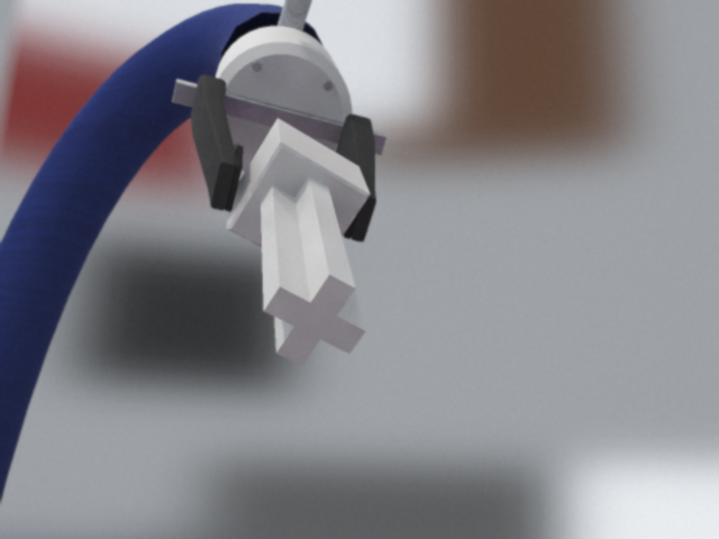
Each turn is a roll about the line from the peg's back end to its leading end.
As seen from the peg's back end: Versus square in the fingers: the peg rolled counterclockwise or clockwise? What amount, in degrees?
Counterclockwise, 17°
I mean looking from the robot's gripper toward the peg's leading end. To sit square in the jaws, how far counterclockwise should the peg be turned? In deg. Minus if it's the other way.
-17
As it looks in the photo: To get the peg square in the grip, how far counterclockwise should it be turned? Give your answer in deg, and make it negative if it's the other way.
17
